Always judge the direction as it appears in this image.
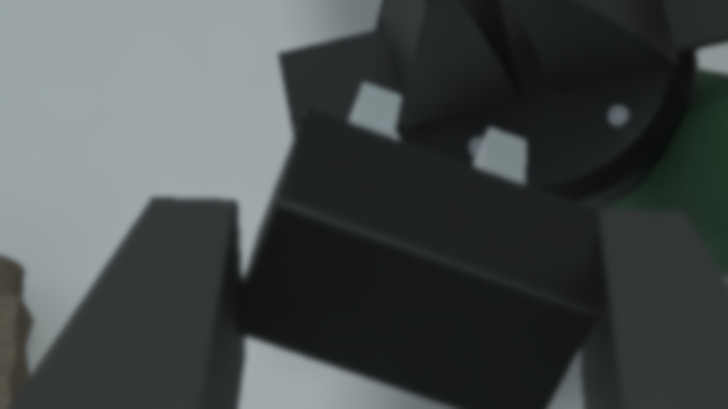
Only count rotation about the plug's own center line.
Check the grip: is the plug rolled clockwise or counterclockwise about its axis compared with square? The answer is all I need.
Clockwise
